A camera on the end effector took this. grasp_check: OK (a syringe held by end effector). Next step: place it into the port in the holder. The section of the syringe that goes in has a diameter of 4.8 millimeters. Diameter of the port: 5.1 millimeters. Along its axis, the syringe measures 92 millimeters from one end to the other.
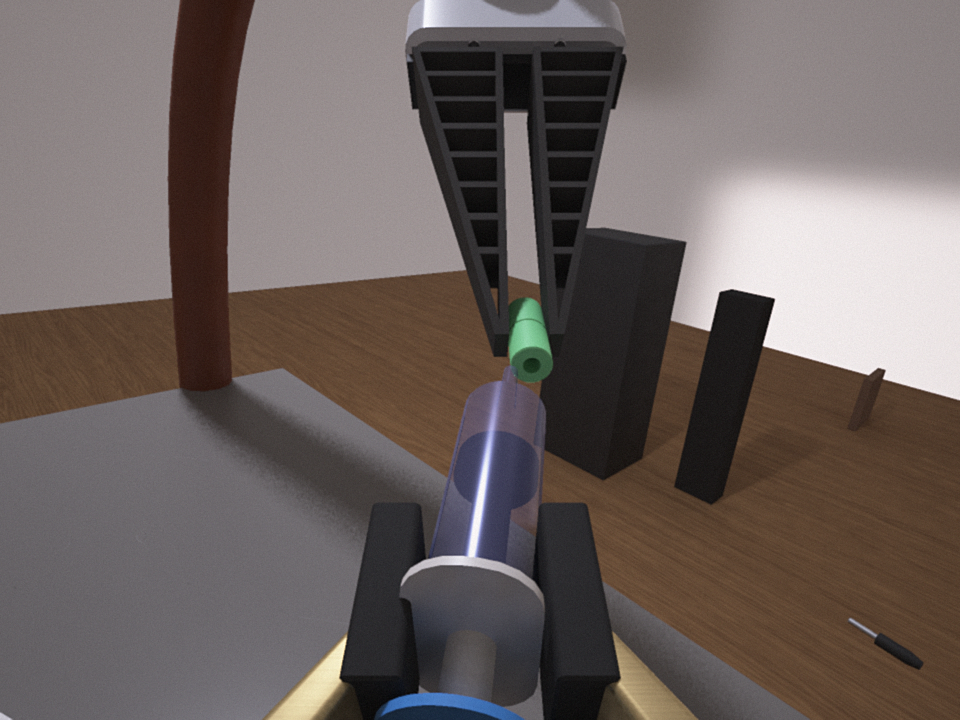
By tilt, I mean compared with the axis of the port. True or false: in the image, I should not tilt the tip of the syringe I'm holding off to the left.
False
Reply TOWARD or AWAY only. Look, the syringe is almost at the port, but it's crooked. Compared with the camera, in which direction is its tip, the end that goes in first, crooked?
TOWARD
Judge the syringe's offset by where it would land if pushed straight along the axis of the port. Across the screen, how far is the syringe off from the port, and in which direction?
5.8 mm to the left
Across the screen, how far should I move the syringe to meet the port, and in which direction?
5.8 mm to the right
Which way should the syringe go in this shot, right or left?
It should go right.
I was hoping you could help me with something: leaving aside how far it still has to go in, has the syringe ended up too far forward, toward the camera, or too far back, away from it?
forward
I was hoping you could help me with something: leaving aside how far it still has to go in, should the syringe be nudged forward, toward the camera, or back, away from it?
back
